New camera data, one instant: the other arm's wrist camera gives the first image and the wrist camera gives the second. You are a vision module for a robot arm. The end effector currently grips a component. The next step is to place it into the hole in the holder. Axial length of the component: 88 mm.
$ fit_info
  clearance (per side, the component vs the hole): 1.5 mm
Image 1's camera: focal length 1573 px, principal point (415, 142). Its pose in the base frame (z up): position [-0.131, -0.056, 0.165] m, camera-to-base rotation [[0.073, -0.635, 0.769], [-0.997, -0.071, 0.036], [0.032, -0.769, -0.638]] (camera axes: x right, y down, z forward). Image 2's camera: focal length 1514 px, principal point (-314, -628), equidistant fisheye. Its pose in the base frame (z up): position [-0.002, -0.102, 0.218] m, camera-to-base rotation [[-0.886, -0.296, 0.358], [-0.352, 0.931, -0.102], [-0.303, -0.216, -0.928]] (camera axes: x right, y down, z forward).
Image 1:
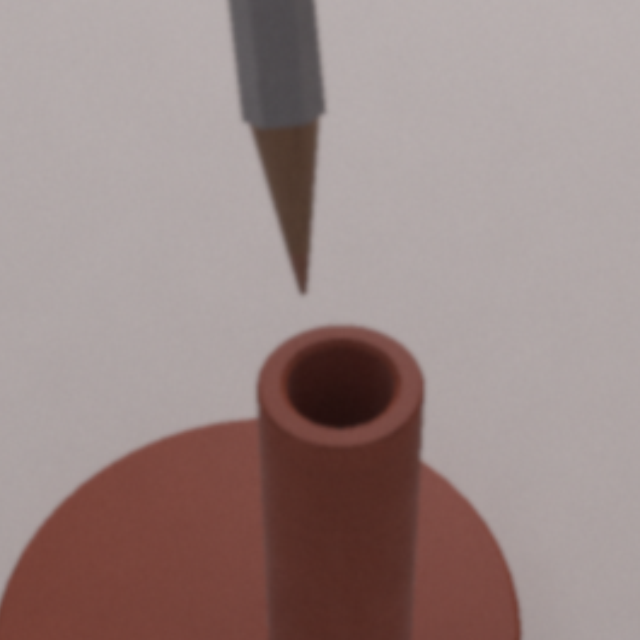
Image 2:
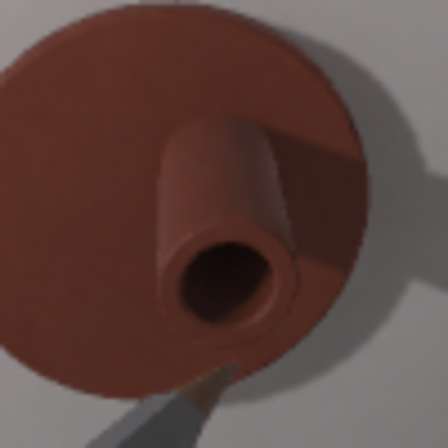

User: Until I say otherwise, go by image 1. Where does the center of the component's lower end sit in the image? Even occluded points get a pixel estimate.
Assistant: (303, 293)

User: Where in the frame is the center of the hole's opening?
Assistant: (340, 382)

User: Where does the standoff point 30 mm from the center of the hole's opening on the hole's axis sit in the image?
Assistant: (341, 132)

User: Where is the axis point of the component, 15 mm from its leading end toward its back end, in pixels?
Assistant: (285, 127)

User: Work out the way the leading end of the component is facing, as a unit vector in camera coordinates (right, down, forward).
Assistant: [0.08, 0.96, 0.28]

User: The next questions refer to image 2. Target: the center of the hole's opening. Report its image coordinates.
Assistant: (228, 286)

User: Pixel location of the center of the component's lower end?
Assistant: (236, 362)

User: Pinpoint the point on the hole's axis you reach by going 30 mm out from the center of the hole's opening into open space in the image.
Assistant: (237, 400)

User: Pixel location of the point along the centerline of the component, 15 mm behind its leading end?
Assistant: (174, 419)

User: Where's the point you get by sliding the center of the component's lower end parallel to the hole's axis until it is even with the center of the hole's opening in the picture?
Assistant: (232, 314)

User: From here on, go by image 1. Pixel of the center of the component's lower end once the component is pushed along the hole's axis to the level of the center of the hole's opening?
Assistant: (305, 396)

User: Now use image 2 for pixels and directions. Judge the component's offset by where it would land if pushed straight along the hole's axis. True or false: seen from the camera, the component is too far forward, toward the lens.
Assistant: False

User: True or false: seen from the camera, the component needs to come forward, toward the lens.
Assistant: True

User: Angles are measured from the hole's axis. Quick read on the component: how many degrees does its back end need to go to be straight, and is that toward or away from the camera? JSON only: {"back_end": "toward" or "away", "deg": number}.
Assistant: {"back_end": "away", "deg": 4}

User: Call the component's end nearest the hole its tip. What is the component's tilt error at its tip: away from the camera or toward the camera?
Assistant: The tip is off by 4° away from the camera.

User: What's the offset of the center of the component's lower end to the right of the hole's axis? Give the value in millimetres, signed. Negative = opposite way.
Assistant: +0.2

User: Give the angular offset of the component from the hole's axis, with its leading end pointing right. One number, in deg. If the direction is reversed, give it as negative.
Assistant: +24

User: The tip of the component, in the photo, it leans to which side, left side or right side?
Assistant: right

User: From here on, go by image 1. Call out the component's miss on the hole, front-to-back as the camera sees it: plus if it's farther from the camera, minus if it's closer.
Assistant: -1.6 mm

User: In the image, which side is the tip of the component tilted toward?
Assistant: Right

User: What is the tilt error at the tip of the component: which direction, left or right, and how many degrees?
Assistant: Right, 5°
